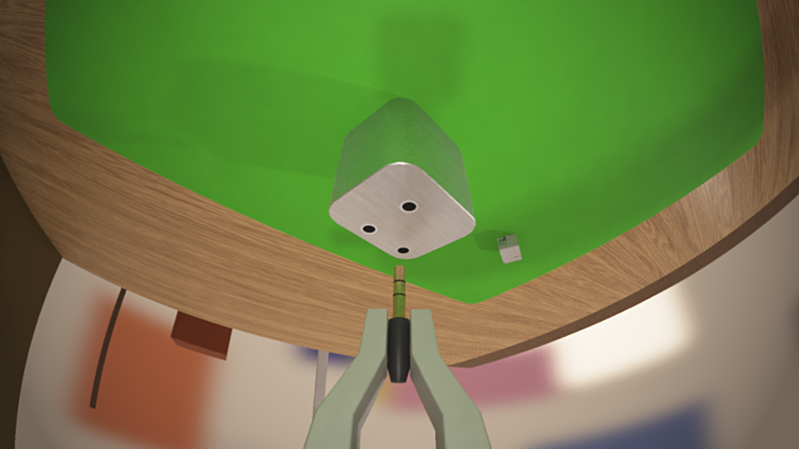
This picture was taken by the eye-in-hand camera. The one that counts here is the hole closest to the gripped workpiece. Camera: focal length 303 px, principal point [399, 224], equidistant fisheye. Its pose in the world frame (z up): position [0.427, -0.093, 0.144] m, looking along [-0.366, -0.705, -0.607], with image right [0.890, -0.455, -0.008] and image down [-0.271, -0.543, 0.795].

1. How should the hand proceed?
Shift the gripped workpiece 2.0 mm to the right and 2.0 mm away from the viewer. Then push it straight in.
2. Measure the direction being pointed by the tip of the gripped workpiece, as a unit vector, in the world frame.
[0.00, 0.00, -1.00]
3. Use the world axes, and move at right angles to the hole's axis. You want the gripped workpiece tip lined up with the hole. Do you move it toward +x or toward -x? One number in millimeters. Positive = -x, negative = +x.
-0.8
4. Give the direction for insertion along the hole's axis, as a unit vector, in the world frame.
[0.00, 0.00, -1.00]
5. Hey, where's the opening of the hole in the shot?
[403, 250]
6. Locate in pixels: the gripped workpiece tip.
[399, 267]
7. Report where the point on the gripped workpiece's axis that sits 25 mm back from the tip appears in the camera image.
[399, 311]
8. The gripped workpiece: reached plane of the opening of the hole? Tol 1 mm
No
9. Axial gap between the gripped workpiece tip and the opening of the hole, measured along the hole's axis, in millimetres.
11.8 mm
